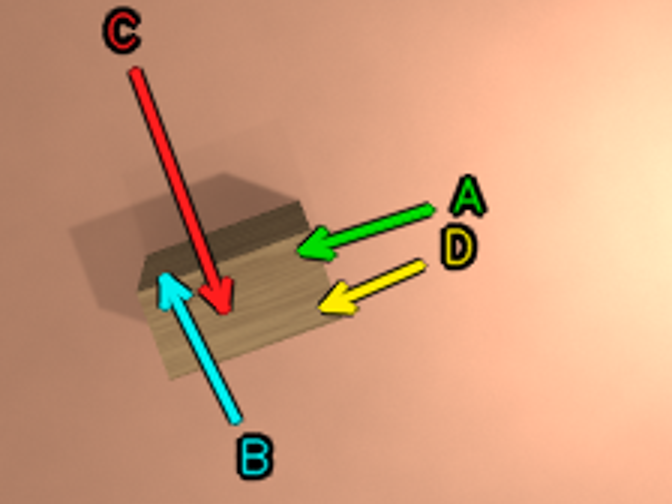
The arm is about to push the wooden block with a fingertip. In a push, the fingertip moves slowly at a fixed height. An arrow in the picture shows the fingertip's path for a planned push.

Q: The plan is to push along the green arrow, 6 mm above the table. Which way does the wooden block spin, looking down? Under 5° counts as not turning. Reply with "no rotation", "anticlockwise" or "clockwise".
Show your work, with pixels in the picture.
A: The push goes from (429, 209) to (303, 250).
In the picture, it goes mostly left.
The center of mass is at (238, 285). Projected to the push's height, it's at (237, 272).
The push's line passes through the center of mass.
Pushing left, through the center of mass, slides it with almost no turn.
Answer: no rotation
